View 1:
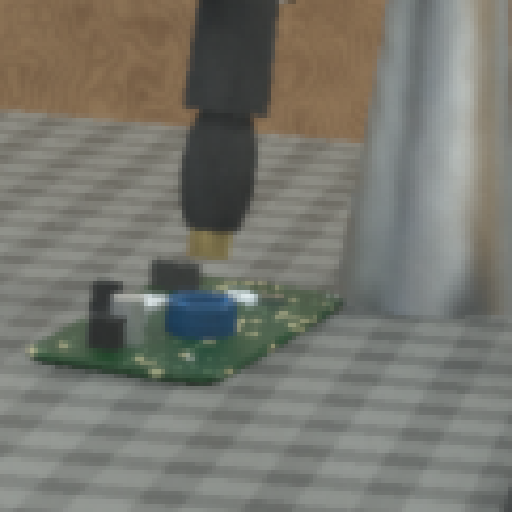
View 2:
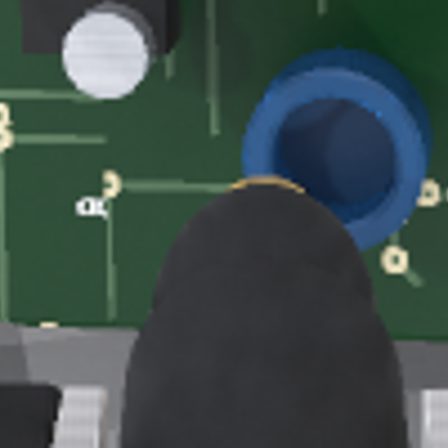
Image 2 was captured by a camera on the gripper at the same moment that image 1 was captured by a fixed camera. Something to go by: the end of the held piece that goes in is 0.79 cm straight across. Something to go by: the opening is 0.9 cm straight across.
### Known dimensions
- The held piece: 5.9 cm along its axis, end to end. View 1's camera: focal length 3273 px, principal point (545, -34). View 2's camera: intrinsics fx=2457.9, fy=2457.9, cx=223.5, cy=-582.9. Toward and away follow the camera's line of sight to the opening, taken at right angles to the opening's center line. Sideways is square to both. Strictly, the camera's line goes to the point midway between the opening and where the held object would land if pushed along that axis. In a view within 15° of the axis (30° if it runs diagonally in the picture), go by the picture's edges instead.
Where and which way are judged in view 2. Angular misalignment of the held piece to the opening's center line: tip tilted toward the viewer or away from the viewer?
away
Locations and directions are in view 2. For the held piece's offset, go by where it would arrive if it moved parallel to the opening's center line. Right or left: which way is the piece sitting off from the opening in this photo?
left
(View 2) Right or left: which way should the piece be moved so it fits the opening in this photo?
right
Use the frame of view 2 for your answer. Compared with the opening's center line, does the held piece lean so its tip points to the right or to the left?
left
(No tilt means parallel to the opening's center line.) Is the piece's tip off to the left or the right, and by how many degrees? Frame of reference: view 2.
The left, 8.0°
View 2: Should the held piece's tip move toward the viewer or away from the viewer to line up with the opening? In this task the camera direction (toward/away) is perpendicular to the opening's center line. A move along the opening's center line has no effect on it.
toward
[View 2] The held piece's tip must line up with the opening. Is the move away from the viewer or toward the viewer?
toward
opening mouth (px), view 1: (202, 298)
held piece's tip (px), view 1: (208, 257)
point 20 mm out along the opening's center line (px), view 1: (208, 193)
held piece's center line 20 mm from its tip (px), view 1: (221, 150)
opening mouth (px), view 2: (332, 162)
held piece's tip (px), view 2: (264, 232)
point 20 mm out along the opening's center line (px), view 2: (292, 260)
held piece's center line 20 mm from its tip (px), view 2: (264, 346)
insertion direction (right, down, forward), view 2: [0.17, -0.01, 0.99]
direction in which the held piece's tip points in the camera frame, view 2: [0.02, -0.01, 1.00]
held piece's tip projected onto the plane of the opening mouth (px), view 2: (283, 190)
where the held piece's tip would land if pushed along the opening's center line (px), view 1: (205, 303)
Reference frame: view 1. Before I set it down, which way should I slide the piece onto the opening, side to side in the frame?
Left
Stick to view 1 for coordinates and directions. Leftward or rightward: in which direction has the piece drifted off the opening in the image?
Rightward
